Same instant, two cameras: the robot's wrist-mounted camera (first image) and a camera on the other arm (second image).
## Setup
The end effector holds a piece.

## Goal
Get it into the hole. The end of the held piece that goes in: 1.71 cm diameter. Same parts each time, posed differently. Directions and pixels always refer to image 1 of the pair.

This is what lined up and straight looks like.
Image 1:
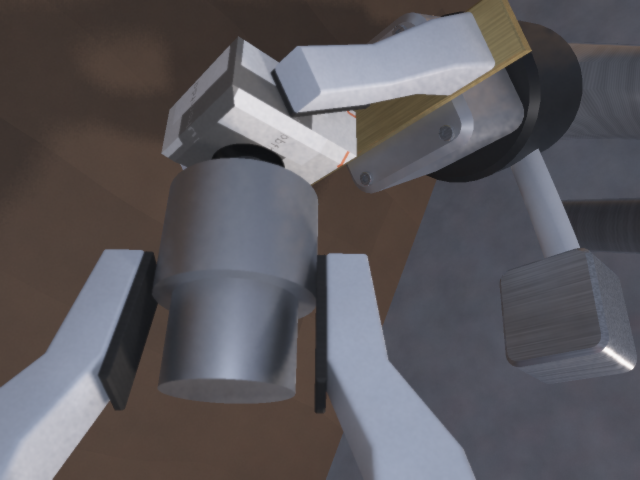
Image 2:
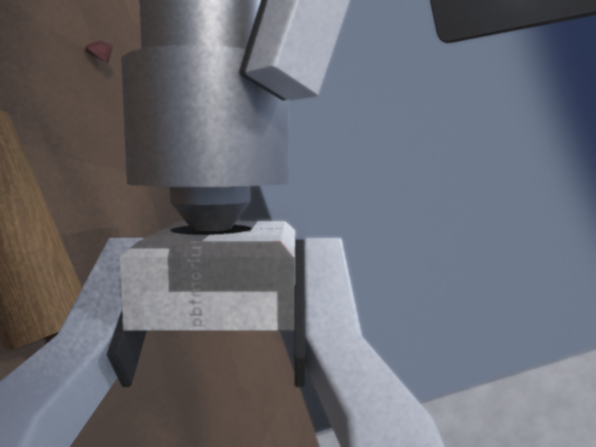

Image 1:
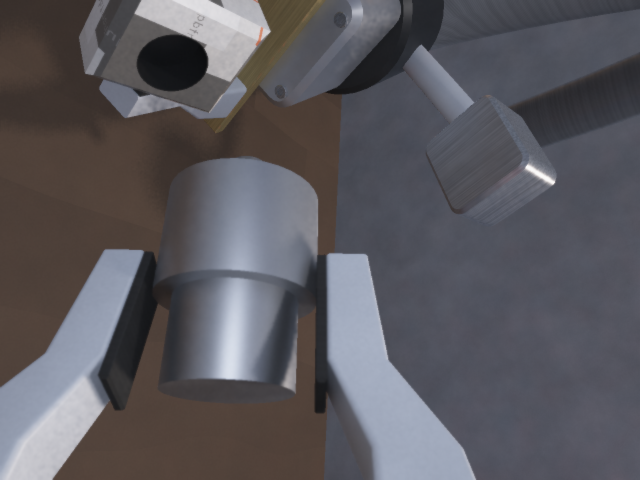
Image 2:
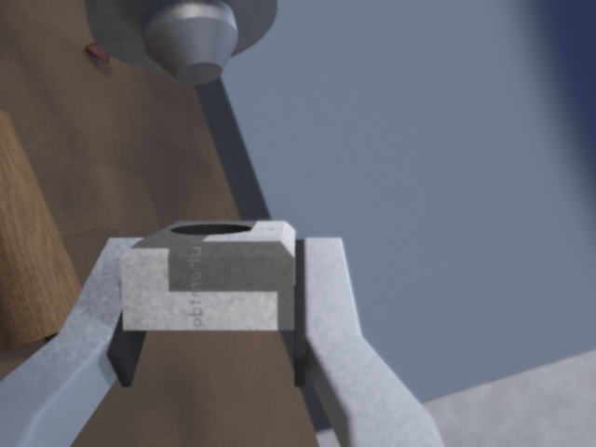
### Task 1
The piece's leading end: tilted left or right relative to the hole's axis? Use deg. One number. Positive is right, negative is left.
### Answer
19
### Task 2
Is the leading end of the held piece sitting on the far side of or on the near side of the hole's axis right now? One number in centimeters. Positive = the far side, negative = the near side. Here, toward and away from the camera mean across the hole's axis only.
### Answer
0.82
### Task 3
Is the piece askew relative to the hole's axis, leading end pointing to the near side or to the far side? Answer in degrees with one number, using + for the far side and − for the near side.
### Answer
-1
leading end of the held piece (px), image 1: [248, 166]
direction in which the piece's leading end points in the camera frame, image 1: [0.01, -0.89, 0.45]
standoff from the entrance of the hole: 3.02 cm
